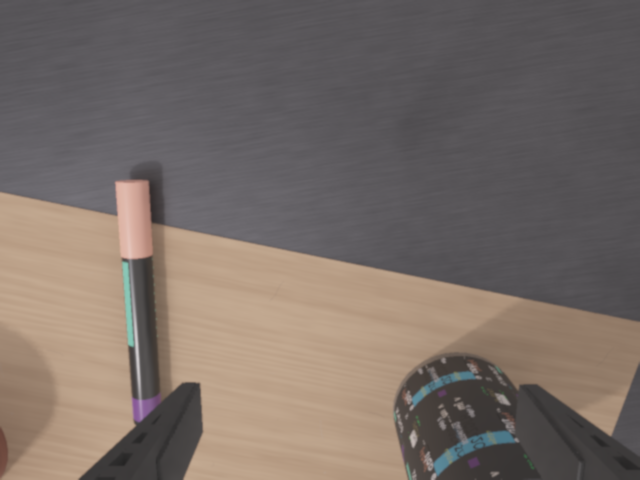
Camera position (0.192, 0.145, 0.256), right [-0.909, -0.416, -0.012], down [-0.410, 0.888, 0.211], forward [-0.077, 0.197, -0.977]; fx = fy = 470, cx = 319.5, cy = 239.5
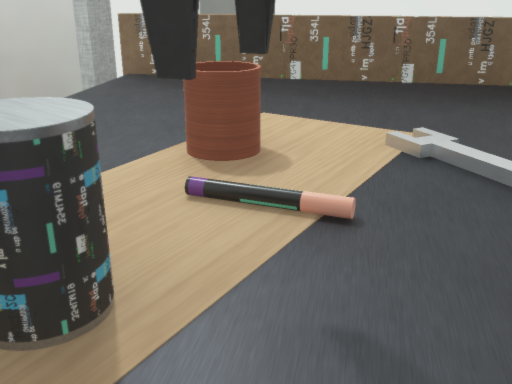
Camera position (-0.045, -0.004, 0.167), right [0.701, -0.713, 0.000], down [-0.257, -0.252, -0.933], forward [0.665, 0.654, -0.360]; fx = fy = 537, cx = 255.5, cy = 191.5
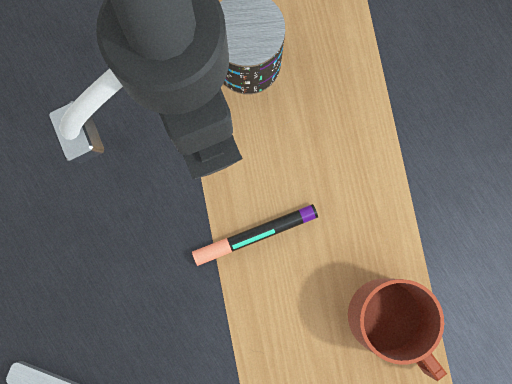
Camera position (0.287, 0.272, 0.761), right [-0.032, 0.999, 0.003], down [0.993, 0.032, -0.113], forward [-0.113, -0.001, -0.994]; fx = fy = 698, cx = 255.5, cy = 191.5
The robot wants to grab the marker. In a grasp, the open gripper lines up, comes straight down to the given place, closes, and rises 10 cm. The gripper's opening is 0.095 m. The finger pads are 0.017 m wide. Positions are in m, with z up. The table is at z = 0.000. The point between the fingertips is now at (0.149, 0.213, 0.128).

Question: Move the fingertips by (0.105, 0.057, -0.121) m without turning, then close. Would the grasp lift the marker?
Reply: Yes.

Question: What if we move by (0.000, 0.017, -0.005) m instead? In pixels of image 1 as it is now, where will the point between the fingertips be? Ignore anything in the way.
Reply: (334, 443)

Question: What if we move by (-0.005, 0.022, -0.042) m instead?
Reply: (338, 398)
